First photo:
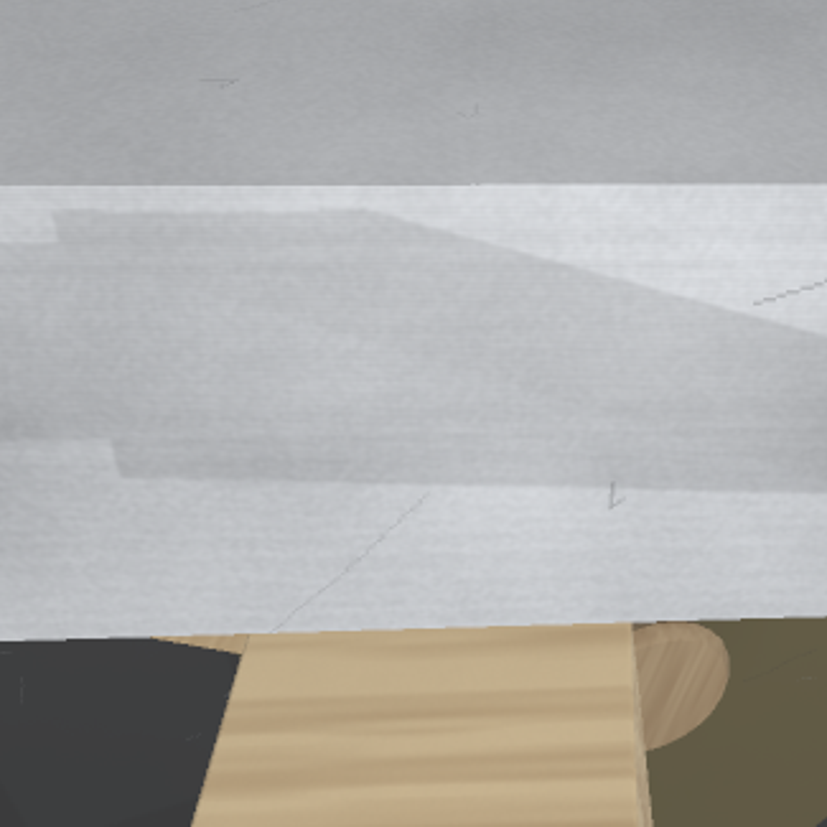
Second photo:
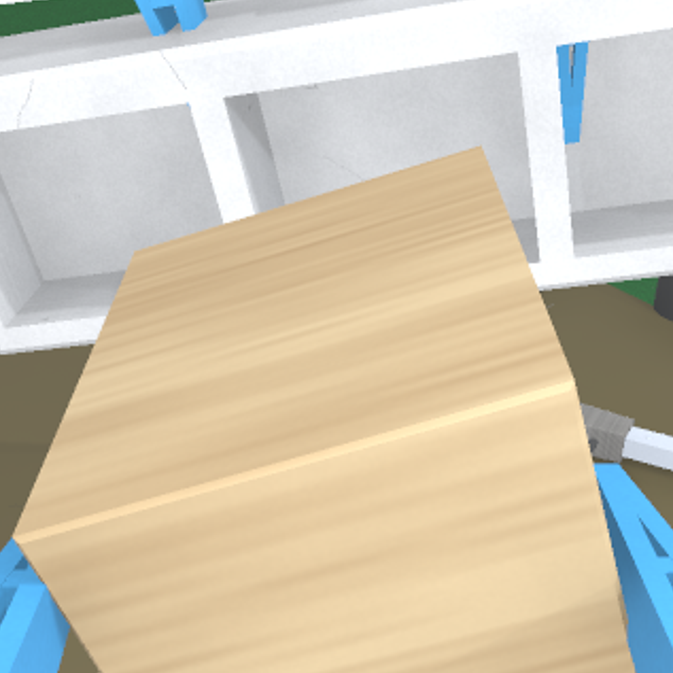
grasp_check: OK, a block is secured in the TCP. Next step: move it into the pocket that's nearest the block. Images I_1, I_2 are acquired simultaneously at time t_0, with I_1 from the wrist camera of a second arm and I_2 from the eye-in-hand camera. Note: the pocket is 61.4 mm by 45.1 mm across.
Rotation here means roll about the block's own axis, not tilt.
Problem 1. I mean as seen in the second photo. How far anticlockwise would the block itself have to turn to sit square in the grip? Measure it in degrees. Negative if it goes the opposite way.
-17.4

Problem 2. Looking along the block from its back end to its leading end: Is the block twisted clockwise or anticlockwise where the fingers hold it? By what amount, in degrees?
17.4° anticlockwise

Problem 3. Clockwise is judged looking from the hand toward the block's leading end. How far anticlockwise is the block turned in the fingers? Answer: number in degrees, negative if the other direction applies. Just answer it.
17.4

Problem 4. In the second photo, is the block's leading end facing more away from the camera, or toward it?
away

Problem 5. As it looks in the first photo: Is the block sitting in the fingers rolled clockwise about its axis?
yes
